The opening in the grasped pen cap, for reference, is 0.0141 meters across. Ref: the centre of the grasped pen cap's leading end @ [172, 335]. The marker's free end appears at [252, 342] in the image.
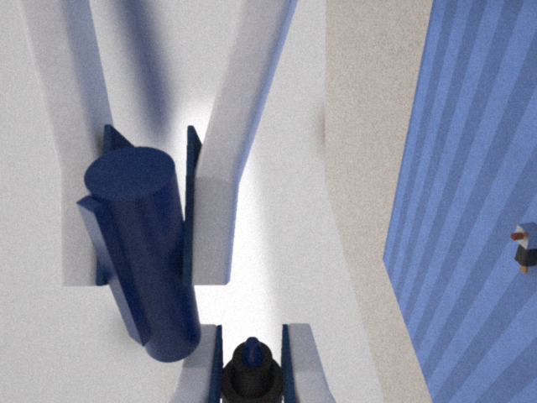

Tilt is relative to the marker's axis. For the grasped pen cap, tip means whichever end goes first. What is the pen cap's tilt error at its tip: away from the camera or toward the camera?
The tip is off by 7° away from the camera.
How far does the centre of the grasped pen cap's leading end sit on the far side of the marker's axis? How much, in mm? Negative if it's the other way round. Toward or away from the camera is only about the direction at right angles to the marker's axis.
5.0
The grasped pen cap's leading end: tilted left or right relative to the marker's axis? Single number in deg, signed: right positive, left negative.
1
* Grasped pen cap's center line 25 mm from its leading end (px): [158, 281]
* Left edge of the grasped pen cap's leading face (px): [143, 339]
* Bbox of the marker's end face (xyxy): [245, 336, 259, 348]
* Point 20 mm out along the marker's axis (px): [252, 292]
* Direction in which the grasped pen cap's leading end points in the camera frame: [-0.03, 0.74, 0.67]
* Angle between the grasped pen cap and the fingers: 49°
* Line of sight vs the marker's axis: 36°
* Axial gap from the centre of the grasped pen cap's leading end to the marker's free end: 1.1 mm
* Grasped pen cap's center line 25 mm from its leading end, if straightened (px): [161, 270]
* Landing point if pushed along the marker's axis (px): [173, 338]
